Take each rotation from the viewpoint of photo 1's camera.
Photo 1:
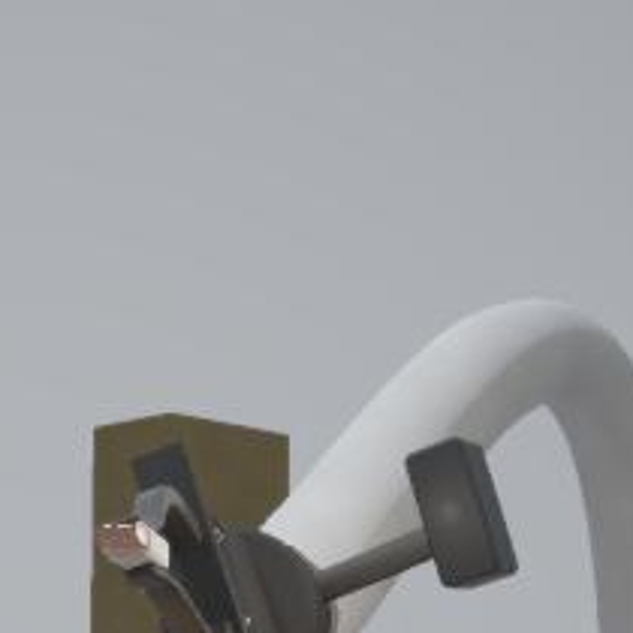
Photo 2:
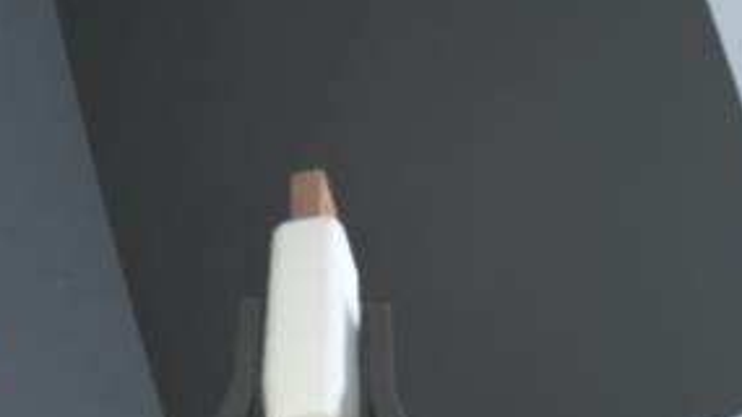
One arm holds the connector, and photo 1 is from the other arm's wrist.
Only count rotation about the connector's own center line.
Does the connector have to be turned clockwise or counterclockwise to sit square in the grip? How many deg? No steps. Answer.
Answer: counterclockwise, 15 degrees
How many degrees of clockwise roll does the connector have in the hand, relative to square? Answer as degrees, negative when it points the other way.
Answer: 15
